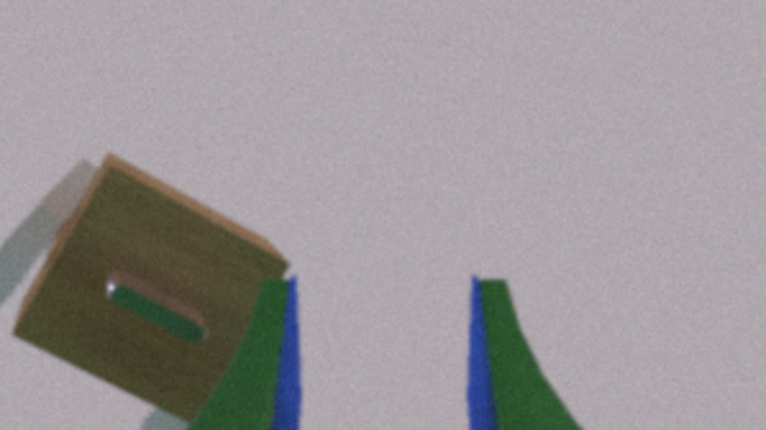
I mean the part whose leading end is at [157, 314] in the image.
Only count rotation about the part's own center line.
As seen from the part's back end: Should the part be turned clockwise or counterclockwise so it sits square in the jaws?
counterclockwise
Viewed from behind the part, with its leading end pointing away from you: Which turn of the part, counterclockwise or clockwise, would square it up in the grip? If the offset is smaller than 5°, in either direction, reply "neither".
counterclockwise
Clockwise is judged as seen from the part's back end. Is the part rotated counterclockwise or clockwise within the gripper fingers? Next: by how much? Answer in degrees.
clockwise, 9.6°
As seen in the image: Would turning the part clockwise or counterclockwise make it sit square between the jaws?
clockwise
